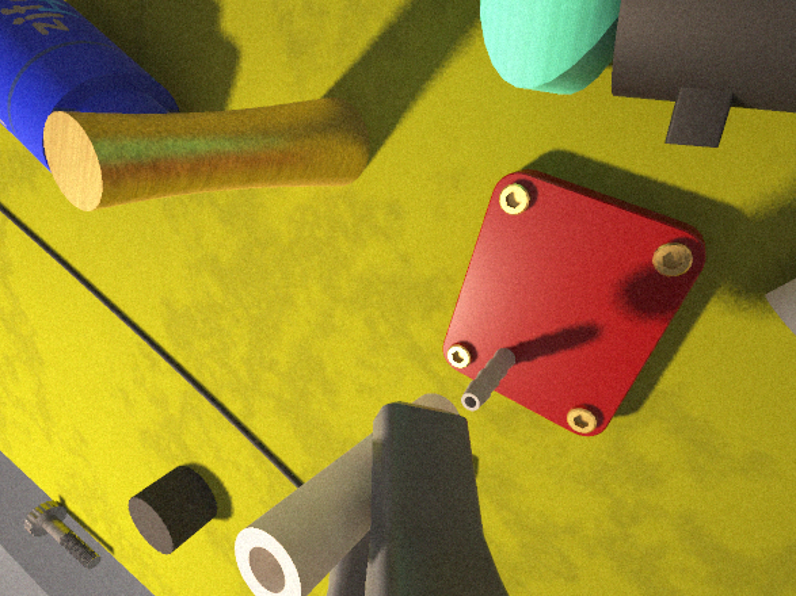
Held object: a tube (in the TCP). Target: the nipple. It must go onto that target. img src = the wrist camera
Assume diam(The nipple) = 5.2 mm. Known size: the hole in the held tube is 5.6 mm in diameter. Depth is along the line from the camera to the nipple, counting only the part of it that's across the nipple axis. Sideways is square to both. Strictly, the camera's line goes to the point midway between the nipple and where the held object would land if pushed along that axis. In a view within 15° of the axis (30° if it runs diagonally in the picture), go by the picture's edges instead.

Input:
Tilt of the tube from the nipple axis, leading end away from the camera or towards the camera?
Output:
Away

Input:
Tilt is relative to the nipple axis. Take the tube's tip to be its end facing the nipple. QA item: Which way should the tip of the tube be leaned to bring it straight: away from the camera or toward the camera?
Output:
The tip should be leaned 6° toward the camera.

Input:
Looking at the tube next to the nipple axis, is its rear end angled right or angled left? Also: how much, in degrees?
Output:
5° left

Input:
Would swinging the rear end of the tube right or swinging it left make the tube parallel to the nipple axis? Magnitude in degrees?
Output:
5° right

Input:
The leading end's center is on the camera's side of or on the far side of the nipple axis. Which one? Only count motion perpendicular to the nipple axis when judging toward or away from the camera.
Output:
Camera's side

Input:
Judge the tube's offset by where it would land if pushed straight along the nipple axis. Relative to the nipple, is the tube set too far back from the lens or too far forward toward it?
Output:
Too far forward toward the lens, 1.4 mm.

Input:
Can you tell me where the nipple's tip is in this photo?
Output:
(470, 402)

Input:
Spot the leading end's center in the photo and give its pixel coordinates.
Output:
(436, 418)

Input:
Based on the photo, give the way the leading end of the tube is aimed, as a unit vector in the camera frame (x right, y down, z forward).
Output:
[0.49, -0.21, 0.84]

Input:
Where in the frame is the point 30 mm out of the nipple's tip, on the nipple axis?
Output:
(393, 499)

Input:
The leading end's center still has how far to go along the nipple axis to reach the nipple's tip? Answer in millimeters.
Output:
11.7 mm

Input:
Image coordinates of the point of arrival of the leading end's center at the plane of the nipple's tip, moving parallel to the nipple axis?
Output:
(462, 388)
